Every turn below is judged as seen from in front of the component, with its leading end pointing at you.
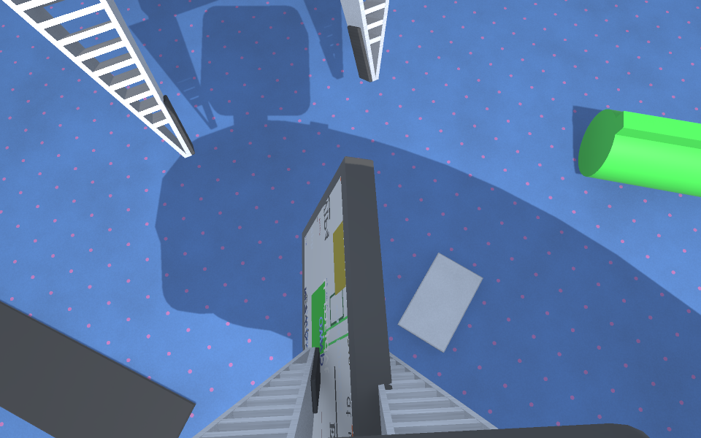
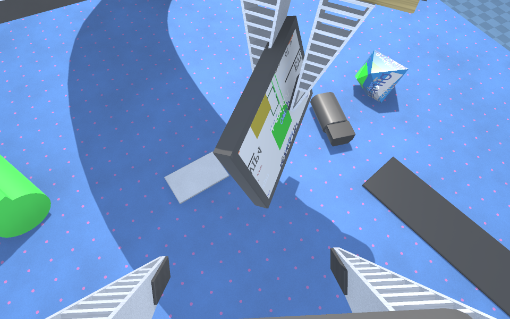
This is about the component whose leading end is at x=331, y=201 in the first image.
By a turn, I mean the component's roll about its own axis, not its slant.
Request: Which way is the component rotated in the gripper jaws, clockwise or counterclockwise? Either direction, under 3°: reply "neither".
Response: counterclockwise
